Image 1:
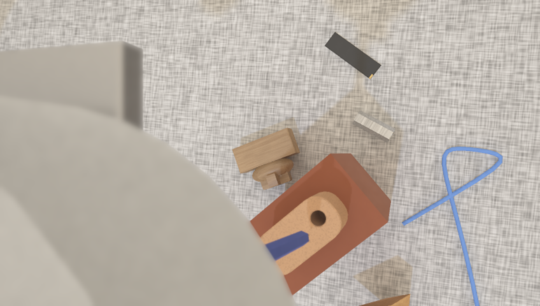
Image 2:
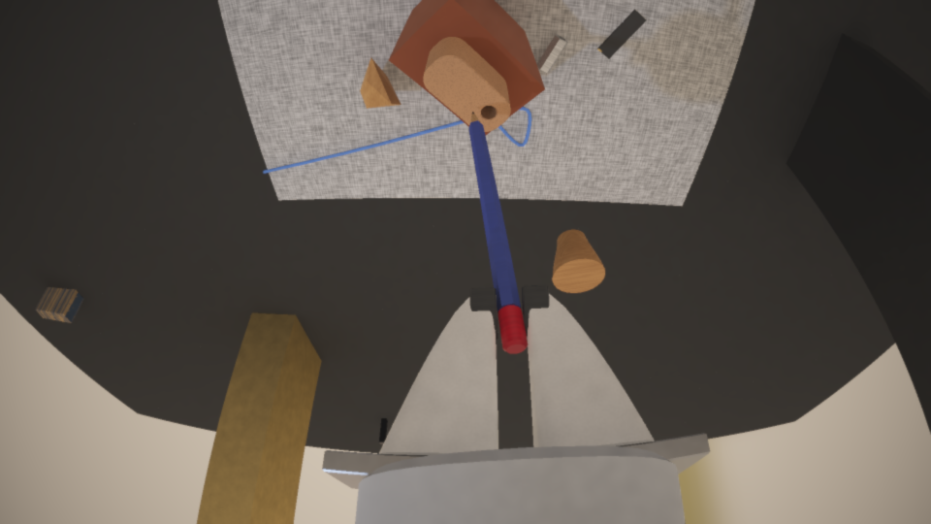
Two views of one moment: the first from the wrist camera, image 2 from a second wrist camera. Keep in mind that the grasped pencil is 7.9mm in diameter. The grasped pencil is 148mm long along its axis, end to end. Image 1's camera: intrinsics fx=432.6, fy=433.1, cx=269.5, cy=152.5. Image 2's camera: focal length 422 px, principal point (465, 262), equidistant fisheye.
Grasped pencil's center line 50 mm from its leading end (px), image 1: (286, 245)
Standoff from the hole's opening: 5.8 mm
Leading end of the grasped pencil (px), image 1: (308, 235)
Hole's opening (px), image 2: (488, 112)
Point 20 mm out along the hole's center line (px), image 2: (489, 130)

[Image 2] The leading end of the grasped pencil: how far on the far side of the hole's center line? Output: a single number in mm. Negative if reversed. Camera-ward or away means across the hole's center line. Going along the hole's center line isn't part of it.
-4.0

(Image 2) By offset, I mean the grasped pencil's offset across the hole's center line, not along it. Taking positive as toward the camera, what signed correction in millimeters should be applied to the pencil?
-4.0 mm
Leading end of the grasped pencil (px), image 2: (472, 112)
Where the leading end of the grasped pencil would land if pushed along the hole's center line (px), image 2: (472, 107)
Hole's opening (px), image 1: (317, 218)
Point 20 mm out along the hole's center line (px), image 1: (311, 223)
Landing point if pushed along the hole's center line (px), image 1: (310, 233)
